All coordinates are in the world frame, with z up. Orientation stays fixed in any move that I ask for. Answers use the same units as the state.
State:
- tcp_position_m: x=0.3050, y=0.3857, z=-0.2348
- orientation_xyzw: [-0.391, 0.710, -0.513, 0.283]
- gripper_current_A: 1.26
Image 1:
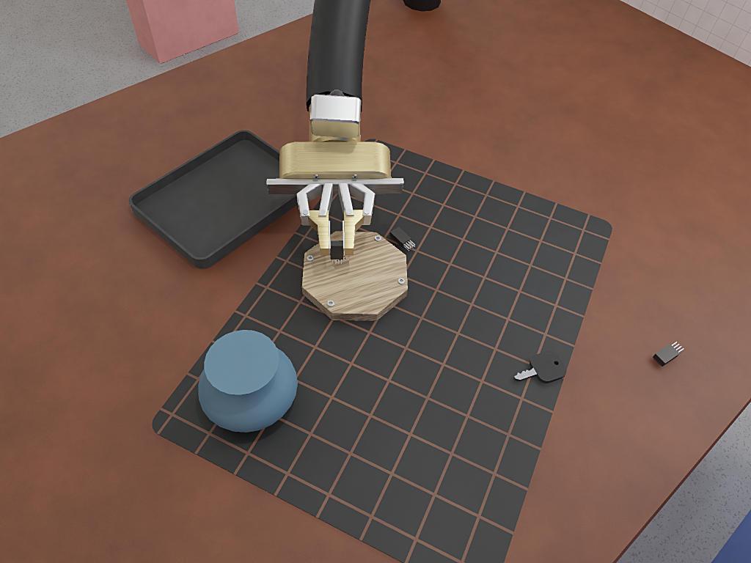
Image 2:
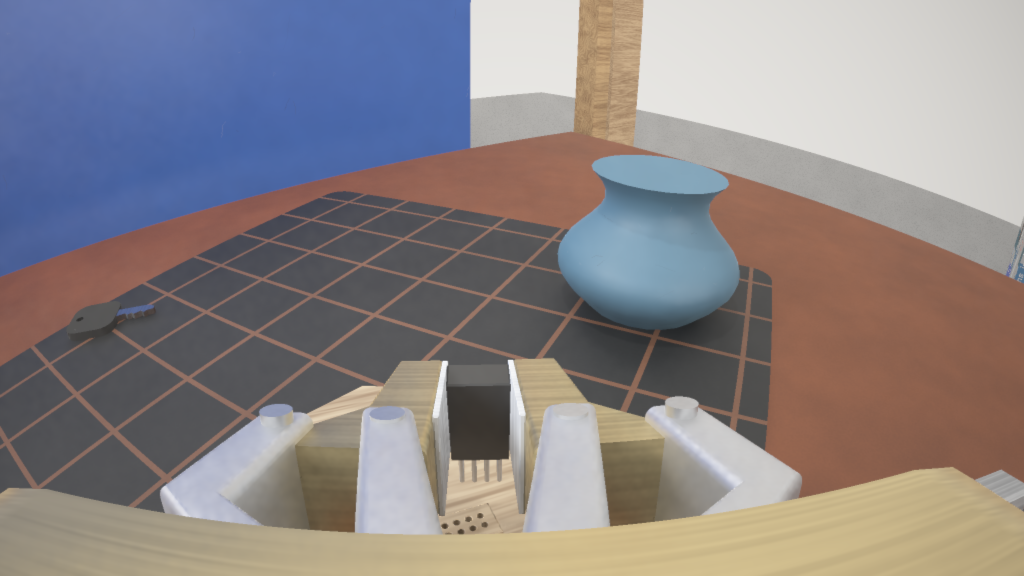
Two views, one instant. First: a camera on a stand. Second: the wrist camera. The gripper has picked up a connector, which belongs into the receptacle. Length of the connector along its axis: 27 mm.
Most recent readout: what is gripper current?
1.26 A

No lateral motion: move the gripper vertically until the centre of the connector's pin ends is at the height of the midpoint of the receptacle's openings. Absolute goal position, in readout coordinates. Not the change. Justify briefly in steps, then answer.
Now at x=0.3050, y=0.3857, z=-0.2348
Move by x=0.0000, y=0.0000, z=-0.0053
x: 0.3050 + 0.0000 = 0.3050
y: 0.3857 + 0.0000 = 0.3857
z: -0.2348 - 0.0053 = -0.2401
=> x=0.3050, y=0.3857, z=-0.2401
